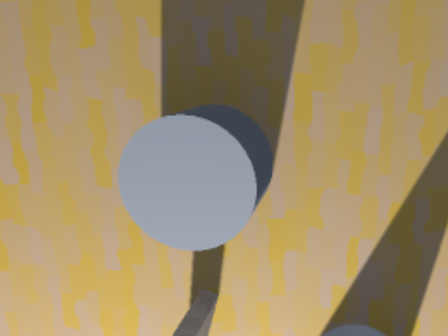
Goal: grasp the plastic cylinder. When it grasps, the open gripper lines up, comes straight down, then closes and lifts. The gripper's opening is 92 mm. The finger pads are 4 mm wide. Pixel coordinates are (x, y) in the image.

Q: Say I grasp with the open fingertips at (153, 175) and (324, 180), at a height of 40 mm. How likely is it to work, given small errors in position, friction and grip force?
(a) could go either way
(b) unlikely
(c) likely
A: b
